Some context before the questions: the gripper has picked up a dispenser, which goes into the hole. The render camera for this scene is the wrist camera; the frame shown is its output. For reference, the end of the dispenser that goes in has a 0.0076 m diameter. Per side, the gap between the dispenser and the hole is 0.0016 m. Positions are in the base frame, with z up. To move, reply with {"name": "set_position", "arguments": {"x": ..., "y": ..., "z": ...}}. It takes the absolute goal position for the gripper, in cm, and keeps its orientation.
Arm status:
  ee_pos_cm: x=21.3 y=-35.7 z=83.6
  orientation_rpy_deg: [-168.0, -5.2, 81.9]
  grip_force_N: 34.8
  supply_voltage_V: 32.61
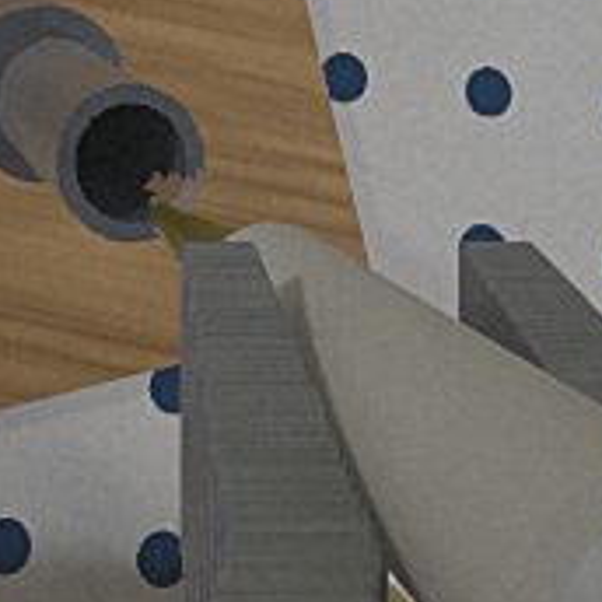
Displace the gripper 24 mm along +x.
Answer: {"name": "set_position", "arguments": {"x": 23.7, "y": -35.7, "z": 83.6}}
